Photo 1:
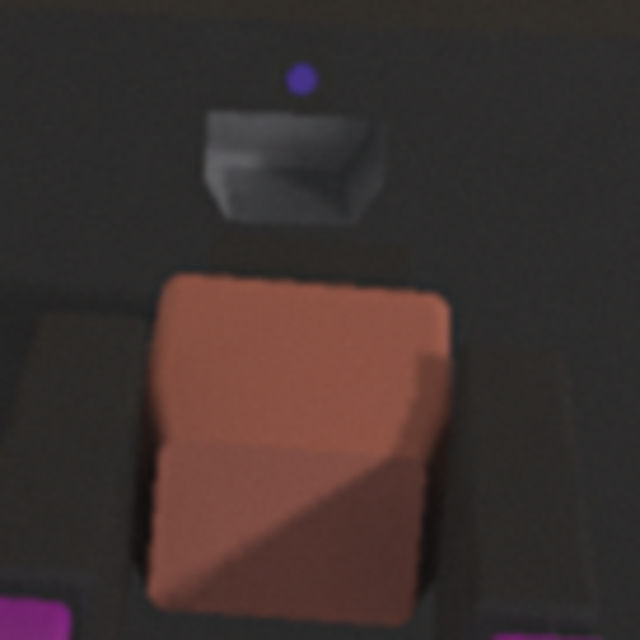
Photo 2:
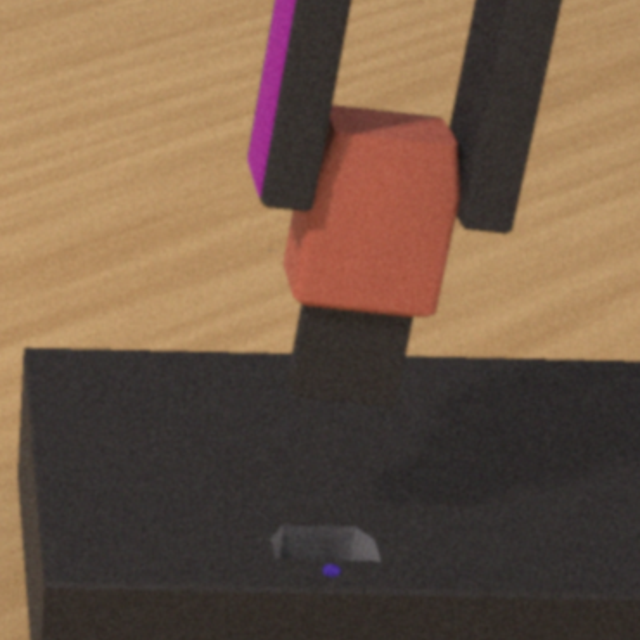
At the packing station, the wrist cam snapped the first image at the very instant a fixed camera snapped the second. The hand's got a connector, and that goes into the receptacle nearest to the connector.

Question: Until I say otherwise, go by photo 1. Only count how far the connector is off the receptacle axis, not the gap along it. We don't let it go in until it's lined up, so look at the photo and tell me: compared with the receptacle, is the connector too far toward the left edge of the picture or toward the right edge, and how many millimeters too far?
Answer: Toward the left edge, 0.8 mm
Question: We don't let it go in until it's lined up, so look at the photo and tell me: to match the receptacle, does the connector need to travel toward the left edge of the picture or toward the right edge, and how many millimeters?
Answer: Toward the right edge, 0.8 mm
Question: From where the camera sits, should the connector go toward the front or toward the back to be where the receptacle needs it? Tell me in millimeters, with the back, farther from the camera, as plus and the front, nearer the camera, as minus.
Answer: -1.8 mm
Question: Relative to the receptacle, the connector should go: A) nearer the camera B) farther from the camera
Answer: A
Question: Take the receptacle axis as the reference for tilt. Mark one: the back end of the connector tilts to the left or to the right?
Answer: left
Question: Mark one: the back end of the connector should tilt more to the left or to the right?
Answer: right
